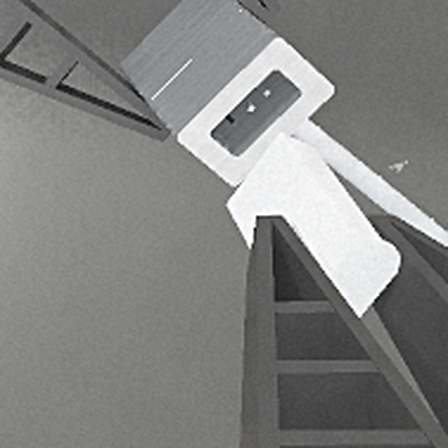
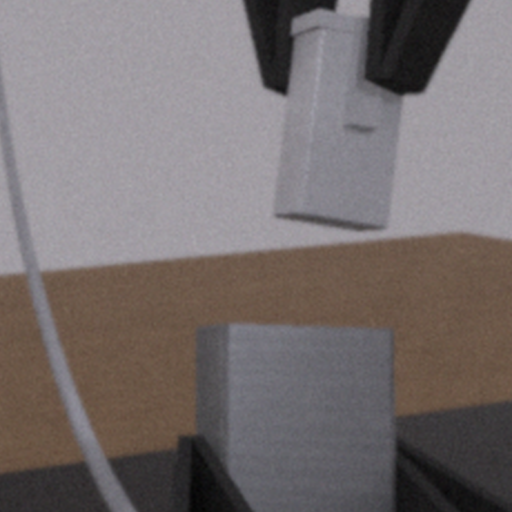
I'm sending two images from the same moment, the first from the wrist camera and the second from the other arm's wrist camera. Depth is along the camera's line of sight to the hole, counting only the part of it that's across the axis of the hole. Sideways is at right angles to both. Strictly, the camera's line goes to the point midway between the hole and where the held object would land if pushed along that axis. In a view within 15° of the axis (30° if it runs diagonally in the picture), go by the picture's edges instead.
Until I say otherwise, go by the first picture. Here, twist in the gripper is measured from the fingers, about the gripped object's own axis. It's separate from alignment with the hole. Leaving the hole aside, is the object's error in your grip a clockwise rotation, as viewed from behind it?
Yes
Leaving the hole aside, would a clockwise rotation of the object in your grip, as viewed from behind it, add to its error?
Yes
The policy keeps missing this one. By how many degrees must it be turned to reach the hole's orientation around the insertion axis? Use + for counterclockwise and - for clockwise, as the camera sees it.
-15°
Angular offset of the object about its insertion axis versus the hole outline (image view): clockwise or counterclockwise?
counterclockwise
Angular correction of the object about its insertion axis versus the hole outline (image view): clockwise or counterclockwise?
clockwise
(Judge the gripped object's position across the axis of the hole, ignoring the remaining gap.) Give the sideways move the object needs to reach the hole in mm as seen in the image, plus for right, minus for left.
+4.3 mm
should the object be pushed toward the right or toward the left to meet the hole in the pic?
toward the right
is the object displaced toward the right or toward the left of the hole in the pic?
toward the left
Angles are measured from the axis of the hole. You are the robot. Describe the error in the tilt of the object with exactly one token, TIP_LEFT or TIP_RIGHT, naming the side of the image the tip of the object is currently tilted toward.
TIP_RIGHT
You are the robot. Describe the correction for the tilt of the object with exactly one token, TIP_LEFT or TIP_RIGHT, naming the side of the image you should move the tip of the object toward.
TIP_LEFT
